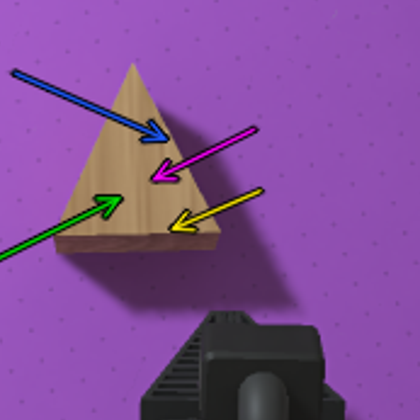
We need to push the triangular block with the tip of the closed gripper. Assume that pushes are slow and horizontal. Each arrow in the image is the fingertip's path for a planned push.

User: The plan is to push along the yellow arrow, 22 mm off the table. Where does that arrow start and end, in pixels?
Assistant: From (260, 190) to (173, 228)

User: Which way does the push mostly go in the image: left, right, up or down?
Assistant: left

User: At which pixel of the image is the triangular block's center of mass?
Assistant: (134, 186)

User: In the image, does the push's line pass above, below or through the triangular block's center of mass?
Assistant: Below it

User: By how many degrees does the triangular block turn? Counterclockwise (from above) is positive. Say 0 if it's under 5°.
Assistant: -38
